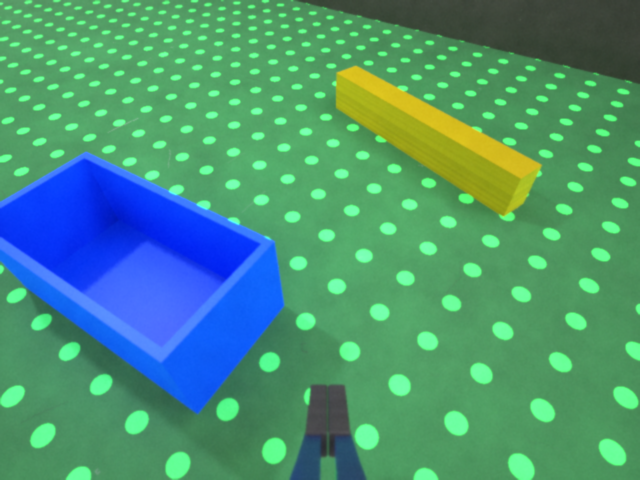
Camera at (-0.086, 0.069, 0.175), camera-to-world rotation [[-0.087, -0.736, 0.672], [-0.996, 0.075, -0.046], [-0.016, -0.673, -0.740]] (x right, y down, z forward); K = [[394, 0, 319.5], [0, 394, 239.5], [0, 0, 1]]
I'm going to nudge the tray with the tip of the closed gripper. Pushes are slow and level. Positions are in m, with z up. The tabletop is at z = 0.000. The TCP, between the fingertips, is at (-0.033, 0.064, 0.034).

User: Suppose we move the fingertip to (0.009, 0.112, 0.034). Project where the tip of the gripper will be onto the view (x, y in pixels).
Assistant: (204, 307)

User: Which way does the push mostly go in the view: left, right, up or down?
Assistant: left

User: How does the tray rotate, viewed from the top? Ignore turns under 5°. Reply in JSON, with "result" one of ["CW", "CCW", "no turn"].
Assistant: {"result": "no turn"}
